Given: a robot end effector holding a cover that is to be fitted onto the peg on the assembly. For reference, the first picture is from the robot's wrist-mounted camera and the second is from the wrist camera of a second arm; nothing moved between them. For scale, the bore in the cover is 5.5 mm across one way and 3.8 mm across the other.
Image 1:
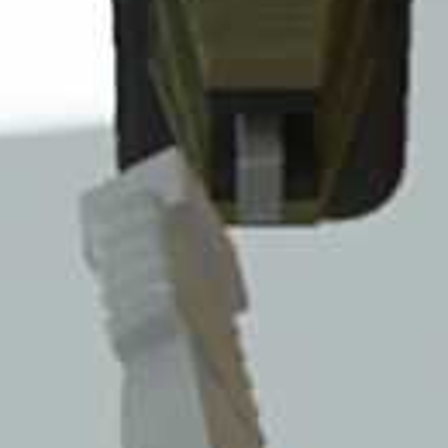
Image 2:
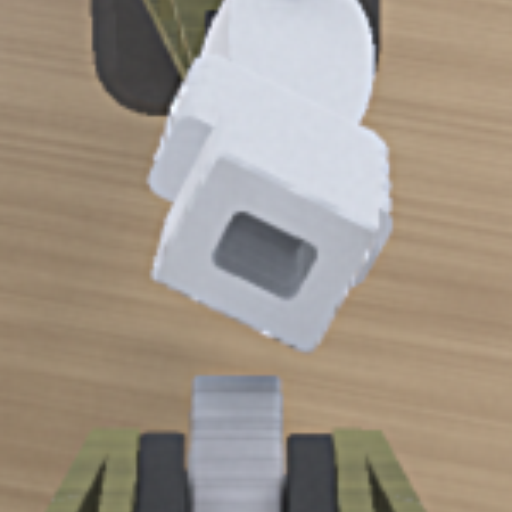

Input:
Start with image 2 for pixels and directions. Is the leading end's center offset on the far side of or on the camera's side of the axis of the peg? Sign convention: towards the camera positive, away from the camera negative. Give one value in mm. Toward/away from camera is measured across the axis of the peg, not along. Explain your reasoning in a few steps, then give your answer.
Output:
Image 2: leading end at [264, 255], peg at [236, 398]
Image 1: leading end at [157, 223], peg at [259, 191]
Let g be the gap along the axis, d the offset away from image 2's camera, and s the offset to the right in image 2
s ≈ 1.7 mm
In image 2 it looks 8.2 mm out along the axis: 0.54 g - 0.84 d + 0.01 s = 8.2
In image 1 it looks -8.2 mm across the axis (right is positive): 1.0 d - 0.02 s = -8.2
Solving: g = 2.5 mm, d = -8.2 mm
Answer: 8.2

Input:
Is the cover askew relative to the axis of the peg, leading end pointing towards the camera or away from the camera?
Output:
Towards

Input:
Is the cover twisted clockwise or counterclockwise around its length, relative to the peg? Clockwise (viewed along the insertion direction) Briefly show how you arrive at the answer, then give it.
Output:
Across its leading end, its midline runs from [181, 215] to [347, 296]
Matched to the peg, that would run from [171, 253] to [357, 258]
So it's rolled about 26° counterclockwise
Answer: Counterclockwise

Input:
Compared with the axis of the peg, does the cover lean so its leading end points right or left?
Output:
Left

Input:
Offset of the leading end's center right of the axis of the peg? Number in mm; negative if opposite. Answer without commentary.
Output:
1.7

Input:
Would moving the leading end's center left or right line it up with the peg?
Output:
Left
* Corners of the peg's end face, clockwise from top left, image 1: [237, 161], [282, 161], [282, 221], [237, 221]
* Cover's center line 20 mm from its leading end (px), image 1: [180, 353]
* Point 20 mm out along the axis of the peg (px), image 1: [260, 304]
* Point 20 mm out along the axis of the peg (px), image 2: [237, 239]
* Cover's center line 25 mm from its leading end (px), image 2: [279, 129]
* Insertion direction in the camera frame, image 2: [0.00, 0.43, -0.90]
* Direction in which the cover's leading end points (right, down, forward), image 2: [-0.05, 0.31, -0.95]
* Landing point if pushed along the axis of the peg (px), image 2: [265, 276]
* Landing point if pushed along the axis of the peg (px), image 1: [158, 210]

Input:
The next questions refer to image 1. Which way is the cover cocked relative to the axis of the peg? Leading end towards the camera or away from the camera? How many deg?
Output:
3° towards

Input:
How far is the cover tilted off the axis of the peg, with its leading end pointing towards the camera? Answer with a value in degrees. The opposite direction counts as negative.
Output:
3
